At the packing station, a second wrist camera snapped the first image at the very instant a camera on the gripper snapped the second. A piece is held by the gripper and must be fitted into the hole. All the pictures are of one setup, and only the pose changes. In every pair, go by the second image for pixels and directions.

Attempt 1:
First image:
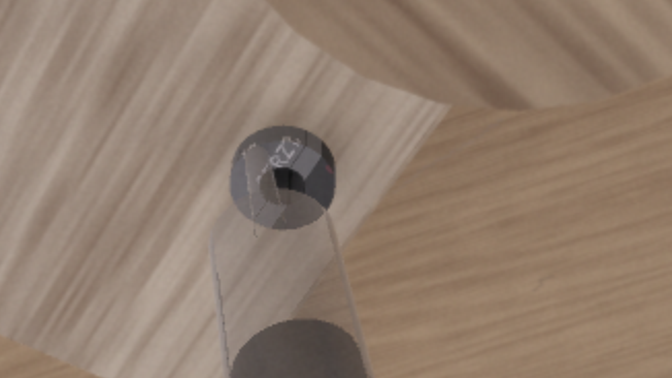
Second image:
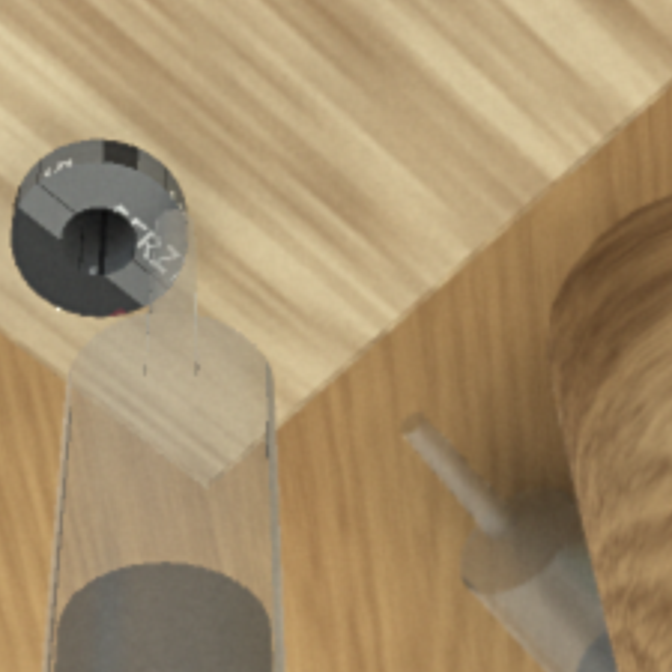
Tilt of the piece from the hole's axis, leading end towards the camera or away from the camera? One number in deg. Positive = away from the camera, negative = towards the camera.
-8.8
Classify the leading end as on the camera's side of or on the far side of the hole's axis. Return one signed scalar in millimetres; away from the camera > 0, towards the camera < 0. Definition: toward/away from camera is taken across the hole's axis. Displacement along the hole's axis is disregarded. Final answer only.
-3
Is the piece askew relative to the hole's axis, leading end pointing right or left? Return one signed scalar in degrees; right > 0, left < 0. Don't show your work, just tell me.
1.0
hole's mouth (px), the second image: (99, 241)
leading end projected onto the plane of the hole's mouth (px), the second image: (174, 219)
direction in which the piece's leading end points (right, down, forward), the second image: [-0.02, -0.65, 0.76]

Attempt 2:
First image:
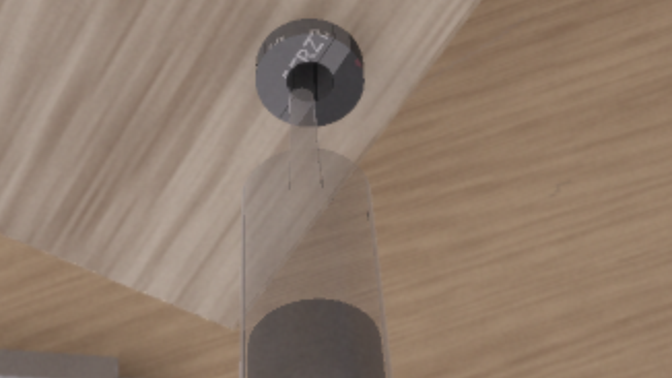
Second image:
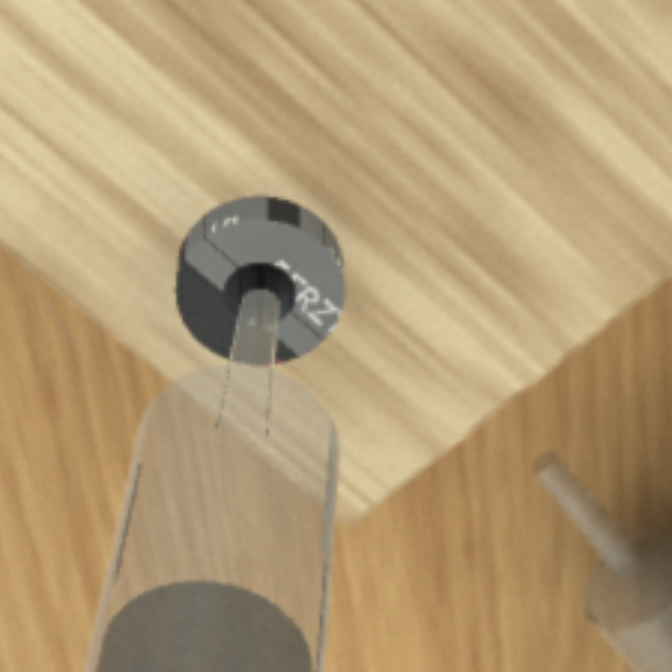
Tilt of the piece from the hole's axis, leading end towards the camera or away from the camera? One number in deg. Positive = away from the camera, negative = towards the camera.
-0.9
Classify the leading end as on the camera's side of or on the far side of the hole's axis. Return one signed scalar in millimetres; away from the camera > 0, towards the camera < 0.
-1
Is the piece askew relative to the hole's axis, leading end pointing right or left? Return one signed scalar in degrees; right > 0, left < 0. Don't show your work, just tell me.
3.8
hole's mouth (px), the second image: (259, 294)
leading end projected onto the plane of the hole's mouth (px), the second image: (261, 282)
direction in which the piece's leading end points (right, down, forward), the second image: [0.08, -0.55, 0.83]
